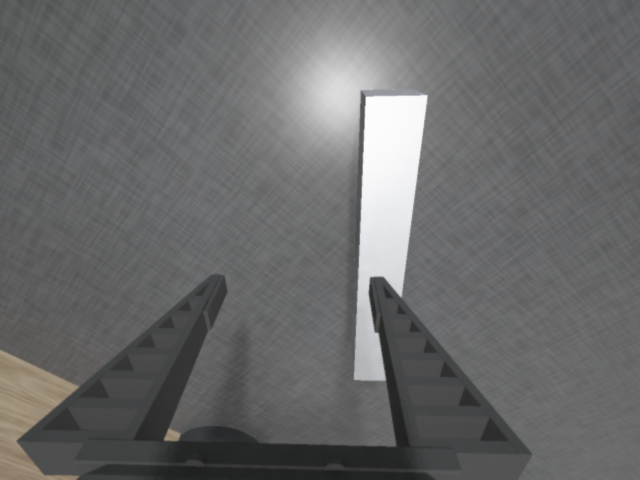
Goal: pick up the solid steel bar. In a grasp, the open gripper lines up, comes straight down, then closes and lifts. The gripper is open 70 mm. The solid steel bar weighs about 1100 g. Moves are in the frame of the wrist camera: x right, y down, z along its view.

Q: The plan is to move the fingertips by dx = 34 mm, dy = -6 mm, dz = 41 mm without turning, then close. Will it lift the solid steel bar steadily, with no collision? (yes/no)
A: yes

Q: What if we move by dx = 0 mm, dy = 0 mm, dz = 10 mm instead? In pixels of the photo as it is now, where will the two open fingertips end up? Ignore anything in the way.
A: (231, 280) and (366, 282)

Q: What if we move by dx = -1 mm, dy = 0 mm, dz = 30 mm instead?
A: (239, 275) and (360, 276)

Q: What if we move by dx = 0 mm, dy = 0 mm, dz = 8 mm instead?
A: (230, 281) and (366, 282)

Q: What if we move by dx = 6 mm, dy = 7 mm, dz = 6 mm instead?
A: (241, 295) and (379, 297)

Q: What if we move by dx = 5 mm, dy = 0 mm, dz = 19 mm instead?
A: (245, 278) and (373, 280)

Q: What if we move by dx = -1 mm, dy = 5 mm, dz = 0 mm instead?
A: (224, 292) and (367, 294)

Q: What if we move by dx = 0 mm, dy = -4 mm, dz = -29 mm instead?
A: (206, 281) and (379, 283)

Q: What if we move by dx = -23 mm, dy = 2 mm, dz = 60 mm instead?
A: (218, 274) and (322, 275)
